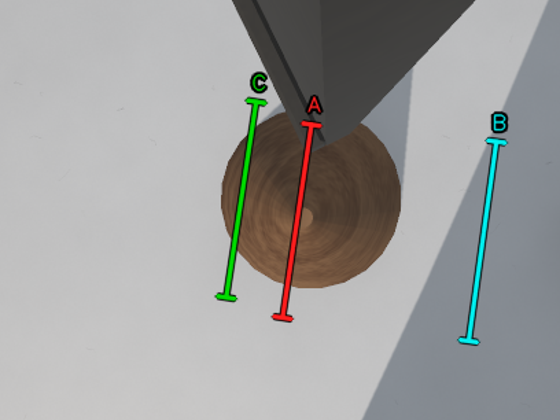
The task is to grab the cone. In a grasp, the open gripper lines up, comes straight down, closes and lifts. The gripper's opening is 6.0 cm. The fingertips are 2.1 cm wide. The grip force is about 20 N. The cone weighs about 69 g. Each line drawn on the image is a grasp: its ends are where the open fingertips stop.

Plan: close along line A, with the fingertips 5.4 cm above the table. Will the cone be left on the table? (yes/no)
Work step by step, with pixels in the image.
Open fingertips: (282, 317) and (311, 124)
Way in: clear.
The fingers overlap it by 2.4 cm from their tips.
Width at the pads: 2.4 cm
Once gripped, the pads press on it about 25° from head-on.
Weight: about 69 g
Center of mass: (309, 201), 0.1 cm horizontally from the middle of where it's gripped
The pads can hold that.
Answer: no
